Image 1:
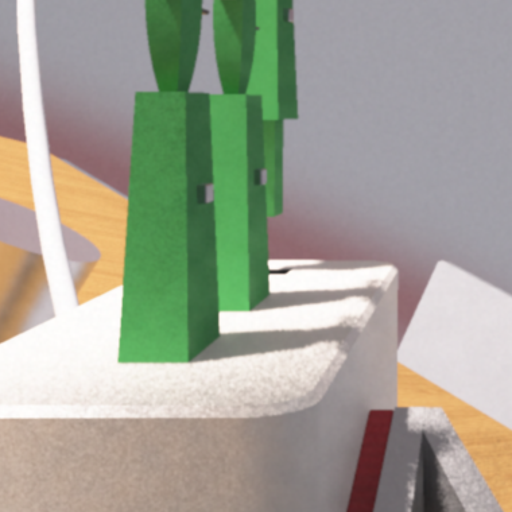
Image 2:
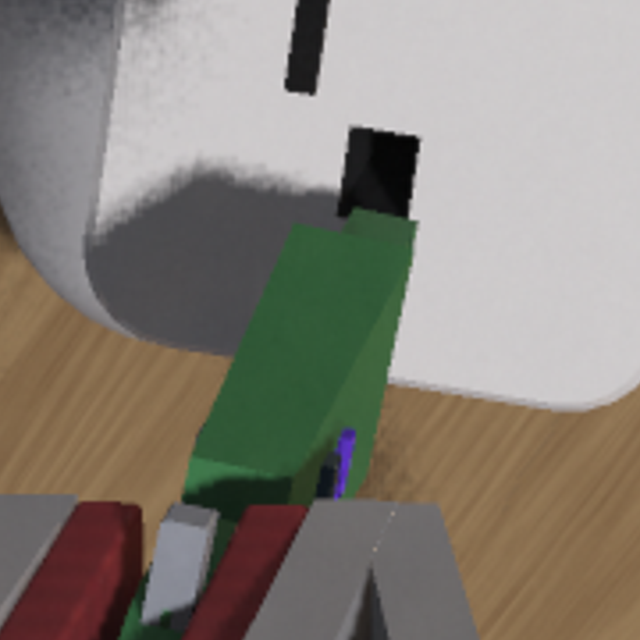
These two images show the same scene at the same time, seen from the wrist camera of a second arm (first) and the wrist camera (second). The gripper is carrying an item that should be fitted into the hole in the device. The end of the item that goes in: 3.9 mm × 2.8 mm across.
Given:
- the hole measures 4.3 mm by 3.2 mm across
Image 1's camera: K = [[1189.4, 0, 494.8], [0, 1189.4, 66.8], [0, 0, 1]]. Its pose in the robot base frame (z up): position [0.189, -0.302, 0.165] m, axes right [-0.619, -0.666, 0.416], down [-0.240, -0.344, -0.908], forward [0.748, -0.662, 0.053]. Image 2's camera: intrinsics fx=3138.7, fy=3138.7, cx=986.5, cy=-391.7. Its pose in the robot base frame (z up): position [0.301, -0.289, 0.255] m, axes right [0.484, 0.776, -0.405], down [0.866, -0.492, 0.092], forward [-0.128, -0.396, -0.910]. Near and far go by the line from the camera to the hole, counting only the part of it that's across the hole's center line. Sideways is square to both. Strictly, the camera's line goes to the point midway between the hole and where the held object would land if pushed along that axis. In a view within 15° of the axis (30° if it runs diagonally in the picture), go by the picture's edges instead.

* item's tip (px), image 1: [265, 215]
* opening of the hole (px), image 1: [275, 271]
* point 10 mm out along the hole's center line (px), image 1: [275, 176]
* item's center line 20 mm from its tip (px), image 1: [266, 28]
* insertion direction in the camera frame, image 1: [0.00, 1.00, -0.03]
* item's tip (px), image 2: [378, 256]
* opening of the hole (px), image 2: [378, 177]
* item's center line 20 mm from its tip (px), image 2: [277, 454]
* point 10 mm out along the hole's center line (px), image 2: [334, 258]
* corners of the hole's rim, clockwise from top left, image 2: [349, 125], [421, 136], [407, 228], [336, 217]
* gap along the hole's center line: 5.8 mm
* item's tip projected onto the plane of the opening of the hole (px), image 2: [402, 208]
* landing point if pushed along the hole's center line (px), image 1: [265, 270]
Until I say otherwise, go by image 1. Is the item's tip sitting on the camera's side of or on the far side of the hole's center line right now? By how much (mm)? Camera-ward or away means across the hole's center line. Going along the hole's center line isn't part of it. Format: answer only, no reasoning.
far side, 1.5 mm
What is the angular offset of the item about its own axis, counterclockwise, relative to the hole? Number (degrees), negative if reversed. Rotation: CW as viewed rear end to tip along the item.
-3
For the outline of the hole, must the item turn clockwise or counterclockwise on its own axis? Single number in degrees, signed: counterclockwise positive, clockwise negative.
3
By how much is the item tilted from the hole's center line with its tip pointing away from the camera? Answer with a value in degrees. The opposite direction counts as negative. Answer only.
0
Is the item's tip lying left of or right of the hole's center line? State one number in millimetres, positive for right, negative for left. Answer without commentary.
-1.0
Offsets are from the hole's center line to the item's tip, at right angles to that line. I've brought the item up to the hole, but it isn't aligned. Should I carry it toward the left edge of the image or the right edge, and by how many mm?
The right edge, 1.0 mm
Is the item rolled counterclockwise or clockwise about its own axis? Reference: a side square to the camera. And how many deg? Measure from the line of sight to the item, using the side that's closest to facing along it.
clockwise, 14 deg
